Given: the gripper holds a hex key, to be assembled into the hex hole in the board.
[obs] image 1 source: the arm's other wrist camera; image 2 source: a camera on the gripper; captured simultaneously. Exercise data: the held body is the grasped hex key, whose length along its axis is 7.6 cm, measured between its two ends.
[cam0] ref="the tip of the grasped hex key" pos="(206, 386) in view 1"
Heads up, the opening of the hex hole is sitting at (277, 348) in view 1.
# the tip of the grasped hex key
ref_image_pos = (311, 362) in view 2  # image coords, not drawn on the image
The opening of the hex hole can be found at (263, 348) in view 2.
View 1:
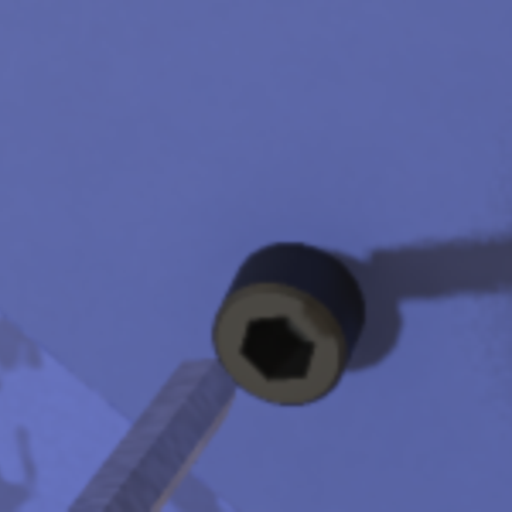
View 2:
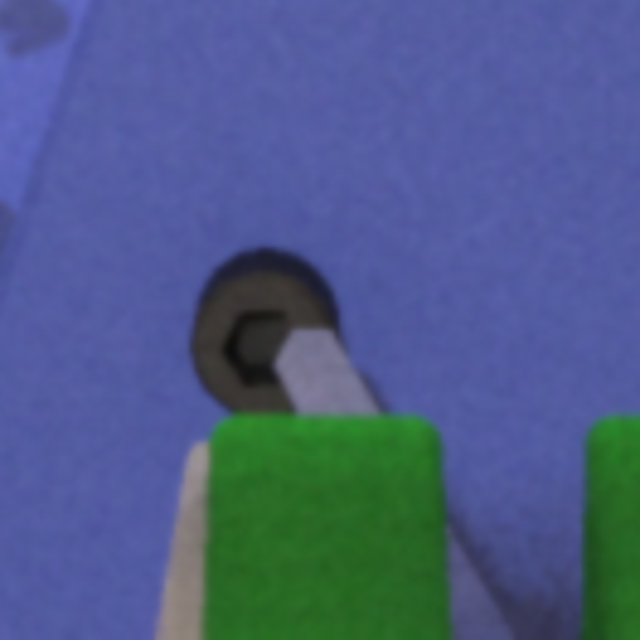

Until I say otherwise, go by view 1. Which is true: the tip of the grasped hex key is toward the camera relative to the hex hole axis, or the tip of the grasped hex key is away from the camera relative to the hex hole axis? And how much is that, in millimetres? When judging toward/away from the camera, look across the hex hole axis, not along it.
toward, 2.6 mm
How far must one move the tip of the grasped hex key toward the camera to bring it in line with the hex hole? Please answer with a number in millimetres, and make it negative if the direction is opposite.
-2.6
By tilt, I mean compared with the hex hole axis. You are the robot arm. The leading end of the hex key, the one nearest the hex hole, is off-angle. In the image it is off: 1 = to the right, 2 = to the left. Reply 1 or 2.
1
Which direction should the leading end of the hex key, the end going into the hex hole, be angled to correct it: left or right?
left
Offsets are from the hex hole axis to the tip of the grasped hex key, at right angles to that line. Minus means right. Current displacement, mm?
2.5 mm
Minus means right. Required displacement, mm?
-2.5 mm
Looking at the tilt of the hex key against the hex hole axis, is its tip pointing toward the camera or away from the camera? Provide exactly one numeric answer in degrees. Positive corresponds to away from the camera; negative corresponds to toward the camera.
8.1
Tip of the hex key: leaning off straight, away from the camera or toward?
Away
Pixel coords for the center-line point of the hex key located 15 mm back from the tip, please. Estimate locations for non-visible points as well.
(126, 494)
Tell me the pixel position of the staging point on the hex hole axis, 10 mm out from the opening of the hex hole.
(234, 440)
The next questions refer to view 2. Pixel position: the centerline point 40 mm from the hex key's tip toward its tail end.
(437, 592)
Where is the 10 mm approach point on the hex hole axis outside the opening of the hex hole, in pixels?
(255, 405)
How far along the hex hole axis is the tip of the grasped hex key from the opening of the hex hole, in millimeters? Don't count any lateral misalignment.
10.6 mm
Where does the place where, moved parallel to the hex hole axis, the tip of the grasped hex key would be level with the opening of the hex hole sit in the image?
(316, 304)
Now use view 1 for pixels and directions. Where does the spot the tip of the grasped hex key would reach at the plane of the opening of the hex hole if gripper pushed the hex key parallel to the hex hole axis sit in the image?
(252, 291)
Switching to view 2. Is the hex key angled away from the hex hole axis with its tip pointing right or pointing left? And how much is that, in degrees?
left, 7.9 deg
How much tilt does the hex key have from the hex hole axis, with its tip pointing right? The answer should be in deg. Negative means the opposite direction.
-7.9
